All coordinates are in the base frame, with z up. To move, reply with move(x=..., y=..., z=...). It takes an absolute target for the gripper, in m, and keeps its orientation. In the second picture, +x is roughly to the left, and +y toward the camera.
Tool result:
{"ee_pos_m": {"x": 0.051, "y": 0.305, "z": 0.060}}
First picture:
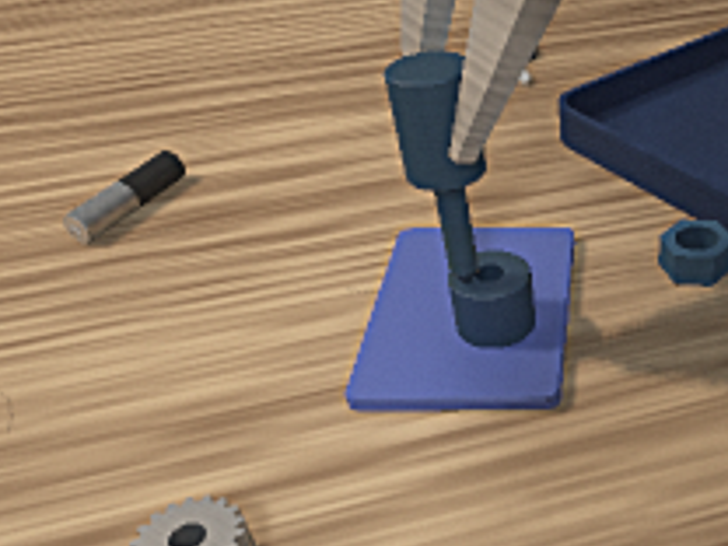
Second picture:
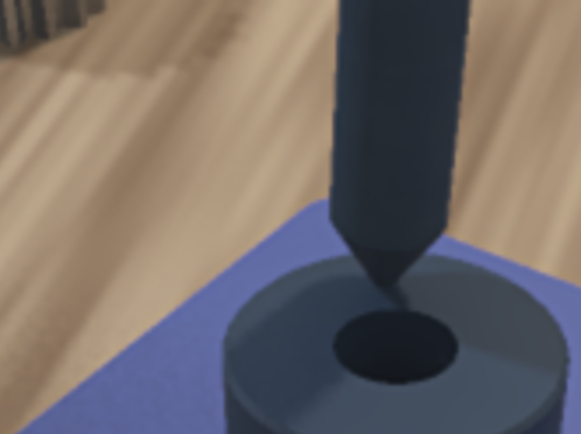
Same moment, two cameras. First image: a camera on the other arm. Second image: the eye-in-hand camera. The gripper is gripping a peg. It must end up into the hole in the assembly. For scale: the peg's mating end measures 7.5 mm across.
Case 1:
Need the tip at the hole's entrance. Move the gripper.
move(x=0.050, y=0.312, z=0.060)
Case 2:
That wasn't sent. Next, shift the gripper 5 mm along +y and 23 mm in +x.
move(x=0.074, y=0.310, z=0.060)
